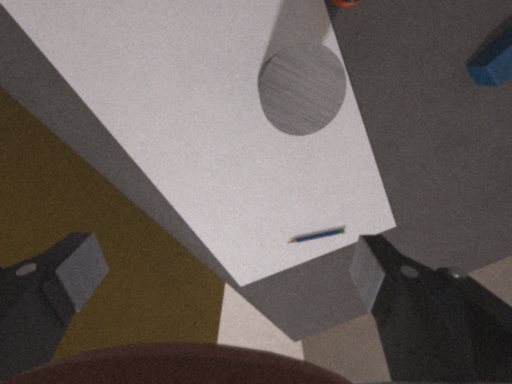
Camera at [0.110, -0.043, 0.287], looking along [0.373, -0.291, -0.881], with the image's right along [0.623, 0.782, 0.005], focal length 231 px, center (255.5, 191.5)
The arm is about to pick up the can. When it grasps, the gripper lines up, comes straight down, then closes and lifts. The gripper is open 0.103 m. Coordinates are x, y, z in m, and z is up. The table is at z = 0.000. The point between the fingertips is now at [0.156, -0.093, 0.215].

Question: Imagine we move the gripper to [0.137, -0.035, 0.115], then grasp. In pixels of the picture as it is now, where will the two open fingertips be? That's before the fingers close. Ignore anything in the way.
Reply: [213, 93] and [362, 95]

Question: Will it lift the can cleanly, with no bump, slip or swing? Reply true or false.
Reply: true
